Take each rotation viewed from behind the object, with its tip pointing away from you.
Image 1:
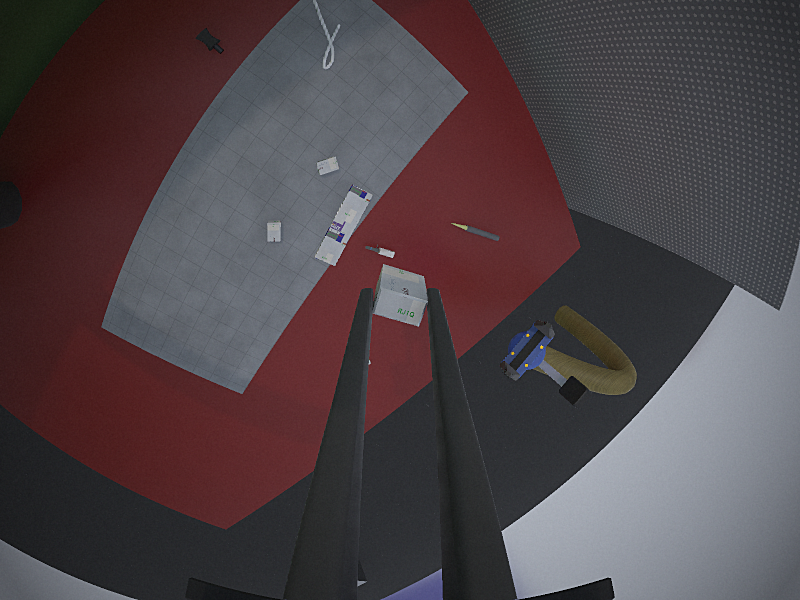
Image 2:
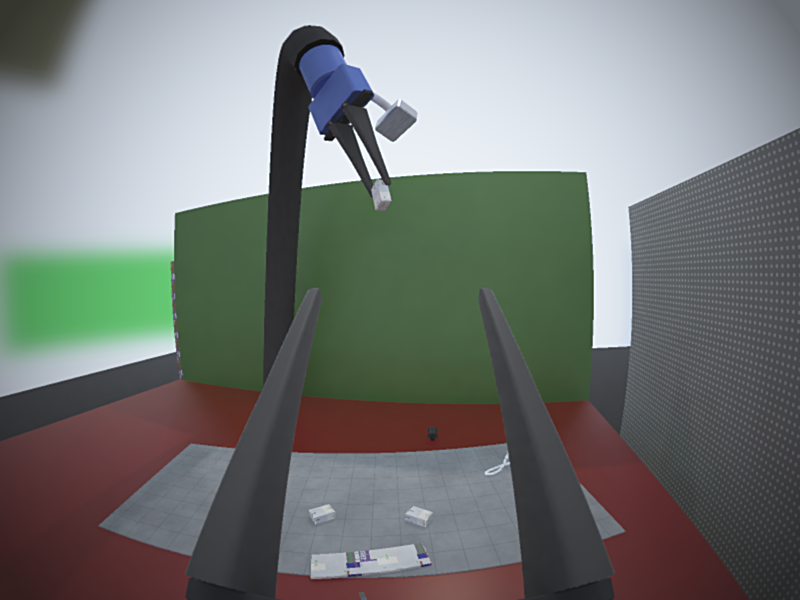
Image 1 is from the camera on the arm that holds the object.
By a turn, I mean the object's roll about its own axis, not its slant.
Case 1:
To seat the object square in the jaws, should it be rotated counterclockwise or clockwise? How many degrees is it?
counterclockwise, 18 deg
